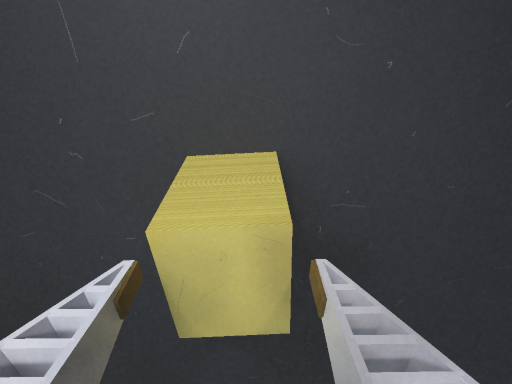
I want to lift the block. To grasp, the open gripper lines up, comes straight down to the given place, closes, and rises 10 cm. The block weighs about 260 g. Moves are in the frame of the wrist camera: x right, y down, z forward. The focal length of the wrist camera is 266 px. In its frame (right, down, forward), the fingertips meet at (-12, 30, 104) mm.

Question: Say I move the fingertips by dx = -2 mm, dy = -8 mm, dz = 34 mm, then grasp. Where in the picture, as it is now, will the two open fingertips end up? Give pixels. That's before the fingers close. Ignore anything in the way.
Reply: (165, 234) and (292, 234)

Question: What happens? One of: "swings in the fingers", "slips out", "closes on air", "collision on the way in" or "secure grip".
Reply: secure grip

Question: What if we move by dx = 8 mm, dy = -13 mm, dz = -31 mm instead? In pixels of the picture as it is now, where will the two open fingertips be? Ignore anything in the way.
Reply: (121, 255) and (362, 254)

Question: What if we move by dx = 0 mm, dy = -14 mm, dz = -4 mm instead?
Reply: (137, 235) and (311, 235)

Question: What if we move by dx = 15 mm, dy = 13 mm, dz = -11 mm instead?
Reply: (169, 315) and (358, 313)

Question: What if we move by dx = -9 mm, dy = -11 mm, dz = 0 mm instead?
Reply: (118, 240) and (287, 240)
